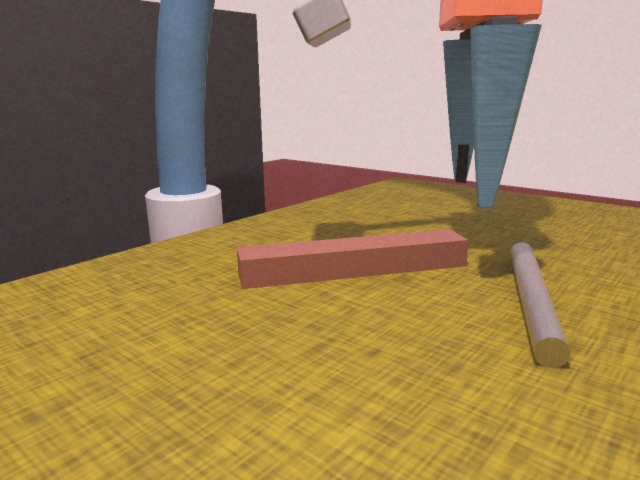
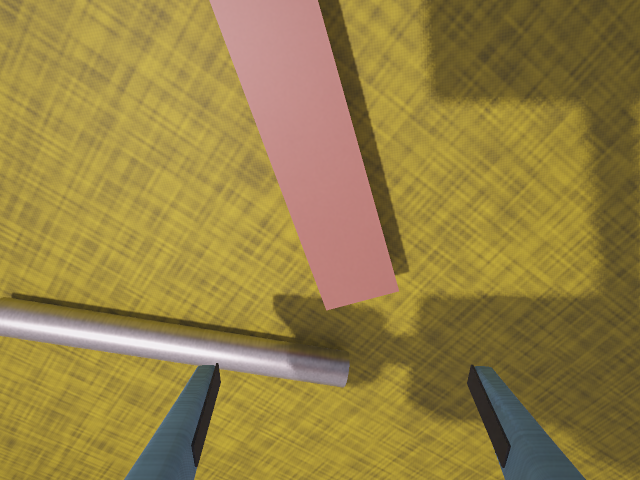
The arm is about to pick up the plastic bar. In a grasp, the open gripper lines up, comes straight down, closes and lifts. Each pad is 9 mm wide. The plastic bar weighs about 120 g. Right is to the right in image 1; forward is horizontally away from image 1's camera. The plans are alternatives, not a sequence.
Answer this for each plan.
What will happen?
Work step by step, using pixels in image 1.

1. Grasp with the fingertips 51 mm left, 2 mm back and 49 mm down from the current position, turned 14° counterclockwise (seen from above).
Open fingertips: (389, 237) and (424, 272)
Their height above the table: 11 mm
Way in: clear.
The fingers overlap it by 12 mm from their tips.
Width at the pads: 32 mm
Once gripped, the pads press on it head-on.
Weight: about 120 g
Center of mass: (354, 256), 44 mm horizontally from the middle of where it's gripped
The pads can hold that.
Answer: It's held firmly, and lifts cleanly.

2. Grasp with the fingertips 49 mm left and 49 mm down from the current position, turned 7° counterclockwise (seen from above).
Open fingertips: (397, 236) and (419, 271)
Their height above the table: 11 mm
Way in: clear.
The fingers overlap it by 12 mm from their tips.
Width at the pads: 34 mm
Once gripped, the pads press on it about 10° from head-on.
Weight: about 120 g
Center of mass: (354, 256), 46 mm horizontally from the middle of where it's gripped
The pads can hold that.
Answer: It's held firmly, and lifts cleanly.

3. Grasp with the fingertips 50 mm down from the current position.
Open fingertips: (478, 272) and (457, 237)
Their height above the table: 10 mm
Way in: clear.
The fingers overlap it by 13 mm from their tips.
They meet a corner or a slope.
That's too steep for friction to hold.
Answer: It slips out as the fingers close.

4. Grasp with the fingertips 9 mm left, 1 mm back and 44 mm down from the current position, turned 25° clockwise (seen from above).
Open fingertips: (440, 263) and (470, 233)
Their height above the table: 15 mm
Way in: clear.
The fingers overlap it by 7 mm from their tips.
They meet a corner or a slope.
That's too steep for friction to hold.
Answer: It slips out of the fingers as they lift.

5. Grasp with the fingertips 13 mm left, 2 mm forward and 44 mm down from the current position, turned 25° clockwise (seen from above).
Open fingertips: (434, 261) and (465, 231)
Their height above the table: 16 mm
Way in: clear.
The fingers overlap it by 7 mm from their tips.
They meet a corner or a slope.
That's too steep for friction to hold.
Answer: It slips out of the fingers as they lift.

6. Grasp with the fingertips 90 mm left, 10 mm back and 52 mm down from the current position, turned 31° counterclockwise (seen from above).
Open fingertips: (333, 246) and (388, 278)
Their height above the table: 7 mm
Way in: clear.
The fingers overlap it by 15 mm from their tips.
Width at the pads: 34 mm
Once gripped, the pads press on it about 10° from head-on.
Weight: about 120 g
Center of mass: (354, 256), 4 mm horizontally from the middle of where it's gripped
The pads can hold that.
Answer: It's held firmly, and lifts cleanly.

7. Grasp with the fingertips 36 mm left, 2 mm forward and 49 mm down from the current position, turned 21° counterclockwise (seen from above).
Open fingertips: (399, 236) and (449, 269)
Their height above the table: 11 mm
Way in: clear.
The fingers overlap it by 12 mm from their tips.
Width at the pads: 32 mm
Once gripped, the pads press on it head-on.
Weight: about 120 g
Center of mass: (354, 256), 59 mm horizontally from the middle of where it's gripped
The pads can hold that.
Answer: It's held firmly, and lifts cleanly.

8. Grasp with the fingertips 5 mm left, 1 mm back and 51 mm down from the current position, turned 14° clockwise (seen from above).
Open fingertips: (457, 272) and (465, 238)
Their height above the table: 9 mm
Way in: clear.
The fingers overlap it by 14 mm from their tips.
They meet a corner or a slope.
That's too steep for friction to hold.
Answer: It slips out as the fingers close.
